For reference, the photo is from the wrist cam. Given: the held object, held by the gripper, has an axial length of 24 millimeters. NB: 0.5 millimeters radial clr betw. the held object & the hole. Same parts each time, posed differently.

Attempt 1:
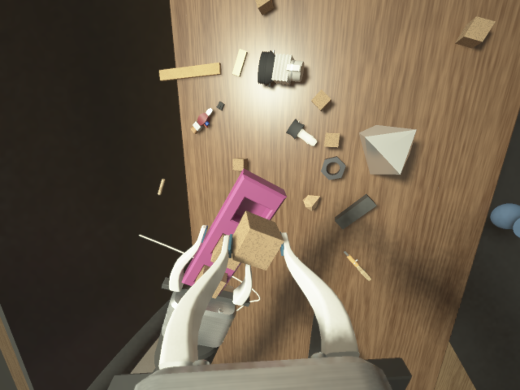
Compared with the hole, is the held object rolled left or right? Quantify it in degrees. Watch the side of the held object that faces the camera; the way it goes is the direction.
2 deg left

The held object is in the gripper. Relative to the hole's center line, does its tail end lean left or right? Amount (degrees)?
7 deg right

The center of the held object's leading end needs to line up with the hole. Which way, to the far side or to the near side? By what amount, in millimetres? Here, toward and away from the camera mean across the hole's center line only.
5.5 mm to the far side

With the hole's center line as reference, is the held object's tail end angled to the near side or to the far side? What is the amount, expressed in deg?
4 deg to the near side

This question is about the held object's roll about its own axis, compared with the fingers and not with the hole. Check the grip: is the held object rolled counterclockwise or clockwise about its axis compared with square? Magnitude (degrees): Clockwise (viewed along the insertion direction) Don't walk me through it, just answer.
29 deg clockwise

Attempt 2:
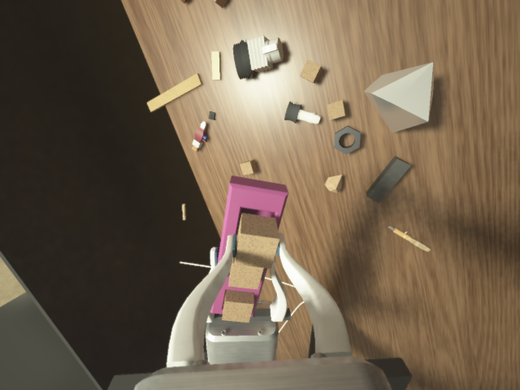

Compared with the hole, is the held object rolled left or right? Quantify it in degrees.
0 deg

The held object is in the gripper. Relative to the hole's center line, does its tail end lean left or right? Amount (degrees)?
0 deg

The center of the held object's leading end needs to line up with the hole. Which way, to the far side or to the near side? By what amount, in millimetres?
0.3 mm to the near side

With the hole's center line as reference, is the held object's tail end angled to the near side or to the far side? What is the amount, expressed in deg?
0 deg

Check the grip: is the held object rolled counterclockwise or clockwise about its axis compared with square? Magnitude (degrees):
13 deg clockwise

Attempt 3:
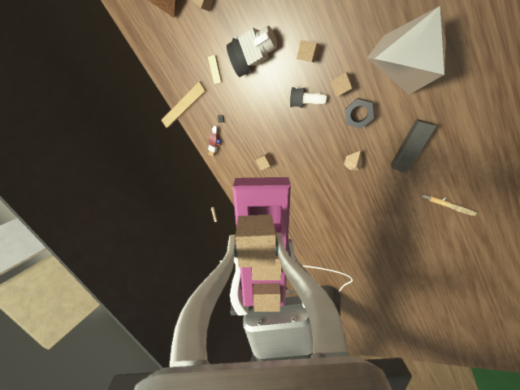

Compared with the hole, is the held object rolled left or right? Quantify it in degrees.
0 deg

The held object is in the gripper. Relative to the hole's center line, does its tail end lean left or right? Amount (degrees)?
3 deg right

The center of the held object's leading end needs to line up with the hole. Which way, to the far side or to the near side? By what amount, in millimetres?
0.6 mm to the far side

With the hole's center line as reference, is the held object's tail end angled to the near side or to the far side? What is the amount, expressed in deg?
2 deg to the near side

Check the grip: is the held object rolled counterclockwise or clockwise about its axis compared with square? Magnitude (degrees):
0 deg

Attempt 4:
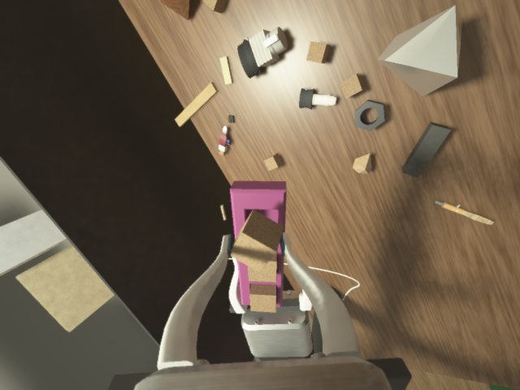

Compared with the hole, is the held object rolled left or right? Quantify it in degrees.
28 deg right

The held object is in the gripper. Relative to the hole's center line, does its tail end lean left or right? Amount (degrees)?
9 deg left

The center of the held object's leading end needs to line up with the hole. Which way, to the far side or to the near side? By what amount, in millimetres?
5.7 mm to the far side

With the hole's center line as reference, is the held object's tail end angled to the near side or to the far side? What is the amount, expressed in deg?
5 deg to the far side

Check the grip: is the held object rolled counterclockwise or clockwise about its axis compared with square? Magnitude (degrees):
28 deg clockwise

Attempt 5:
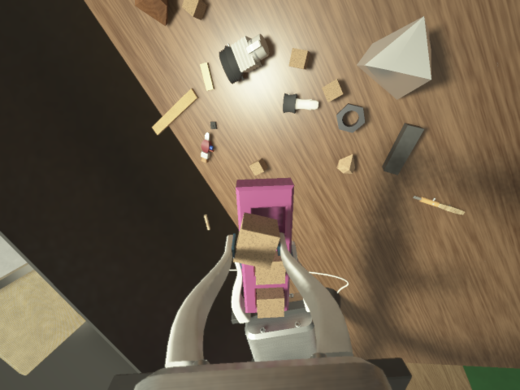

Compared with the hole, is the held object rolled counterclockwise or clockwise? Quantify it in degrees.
16 deg clockwise

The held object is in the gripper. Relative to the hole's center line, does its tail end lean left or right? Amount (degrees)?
2 deg left

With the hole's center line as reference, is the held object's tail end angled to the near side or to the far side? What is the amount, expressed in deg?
5 deg to the near side

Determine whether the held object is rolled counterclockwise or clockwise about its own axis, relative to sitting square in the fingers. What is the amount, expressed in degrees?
16 deg clockwise

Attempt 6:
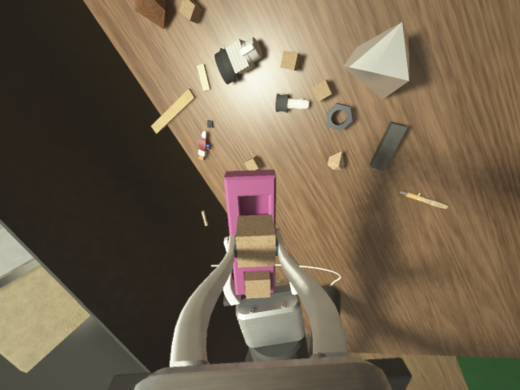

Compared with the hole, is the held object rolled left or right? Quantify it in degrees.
0 deg

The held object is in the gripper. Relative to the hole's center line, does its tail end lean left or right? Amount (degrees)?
0 deg

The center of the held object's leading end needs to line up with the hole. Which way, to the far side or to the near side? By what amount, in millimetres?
0.0 mm

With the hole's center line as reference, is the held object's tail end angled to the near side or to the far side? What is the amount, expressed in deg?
0 deg

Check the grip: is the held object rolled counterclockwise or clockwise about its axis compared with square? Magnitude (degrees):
0 deg

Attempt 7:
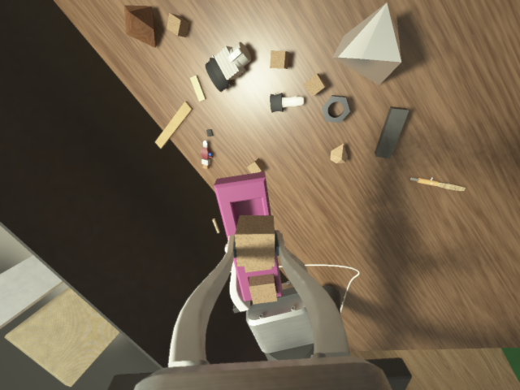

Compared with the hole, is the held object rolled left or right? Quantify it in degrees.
7 deg right

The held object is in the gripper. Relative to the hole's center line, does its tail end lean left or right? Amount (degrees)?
3 deg left

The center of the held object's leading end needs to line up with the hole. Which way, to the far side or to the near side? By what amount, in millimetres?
1.8 mm to the far side

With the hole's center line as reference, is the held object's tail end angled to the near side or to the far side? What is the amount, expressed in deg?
2 deg to the near side

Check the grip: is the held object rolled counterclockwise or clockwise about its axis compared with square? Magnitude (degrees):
0 deg

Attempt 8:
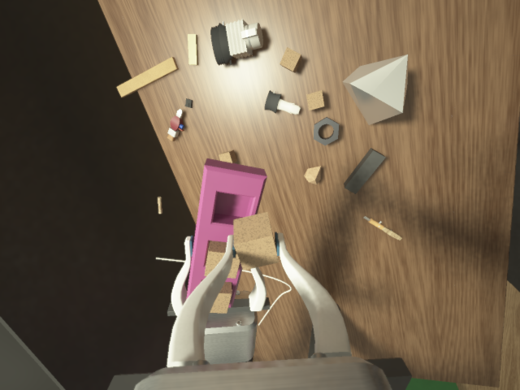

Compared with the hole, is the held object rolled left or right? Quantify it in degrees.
26 deg left

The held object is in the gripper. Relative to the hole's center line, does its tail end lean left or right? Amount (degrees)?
1 deg left

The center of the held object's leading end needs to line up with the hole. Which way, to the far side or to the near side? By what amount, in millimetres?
13.1 mm to the near side

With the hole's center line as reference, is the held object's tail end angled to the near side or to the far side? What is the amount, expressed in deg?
5 deg to the far side

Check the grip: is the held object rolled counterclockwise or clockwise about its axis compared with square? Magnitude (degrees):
11 deg counterclockwise
